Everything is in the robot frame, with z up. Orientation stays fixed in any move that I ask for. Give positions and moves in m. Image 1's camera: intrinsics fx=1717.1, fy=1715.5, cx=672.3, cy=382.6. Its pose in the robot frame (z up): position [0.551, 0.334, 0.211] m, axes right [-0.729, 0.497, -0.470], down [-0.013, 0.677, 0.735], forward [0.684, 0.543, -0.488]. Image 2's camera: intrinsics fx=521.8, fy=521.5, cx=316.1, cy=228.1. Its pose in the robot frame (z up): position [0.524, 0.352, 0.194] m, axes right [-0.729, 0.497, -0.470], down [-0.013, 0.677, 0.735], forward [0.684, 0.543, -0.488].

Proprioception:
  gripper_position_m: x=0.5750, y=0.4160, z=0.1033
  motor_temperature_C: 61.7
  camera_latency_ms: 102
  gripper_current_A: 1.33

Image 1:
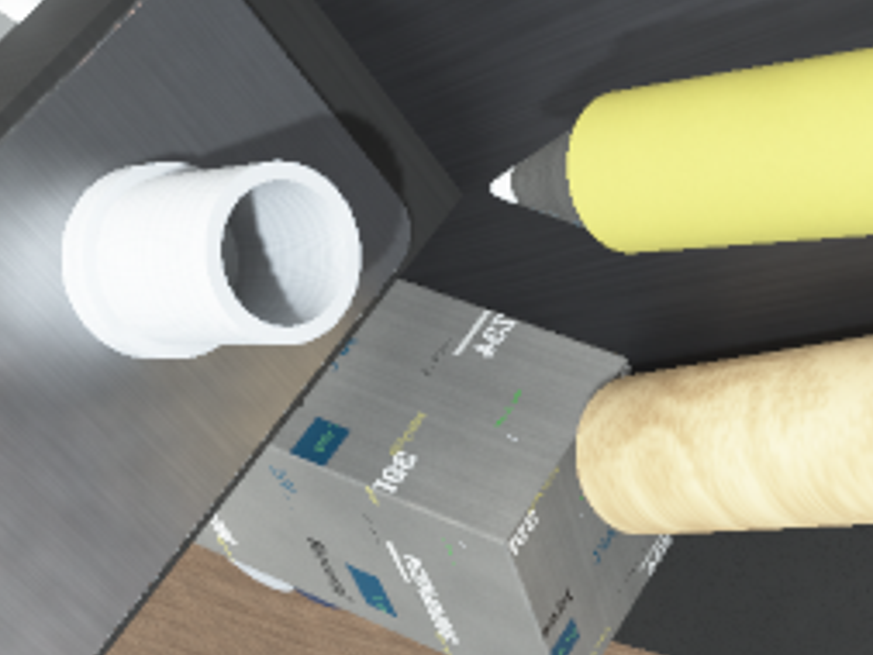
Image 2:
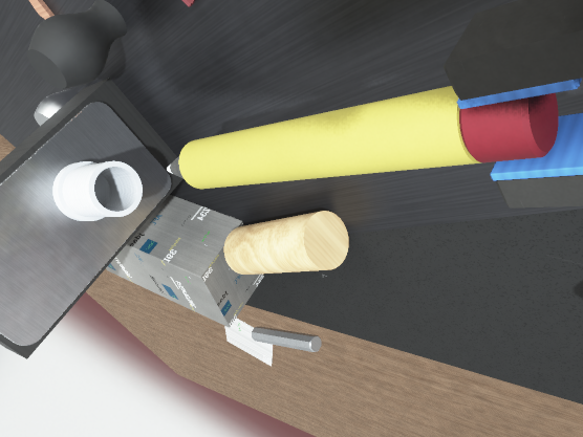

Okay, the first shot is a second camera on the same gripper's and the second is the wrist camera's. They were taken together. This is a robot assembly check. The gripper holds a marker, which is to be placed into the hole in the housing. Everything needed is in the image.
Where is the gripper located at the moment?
x=0.5750, y=0.4160, z=0.1033
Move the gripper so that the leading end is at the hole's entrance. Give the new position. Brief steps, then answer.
Now at x=0.5750, y=0.4160, z=0.1033
Move by x=0.0434, y=0.0041, z=0.0045
x: 0.5750 + 0.0434 = 0.6184
y: 0.4160 + 0.0041 = 0.4201
z: 0.1033 + 0.0045 = 0.1078
Final answer: x=0.6184, y=0.4201, z=0.1078
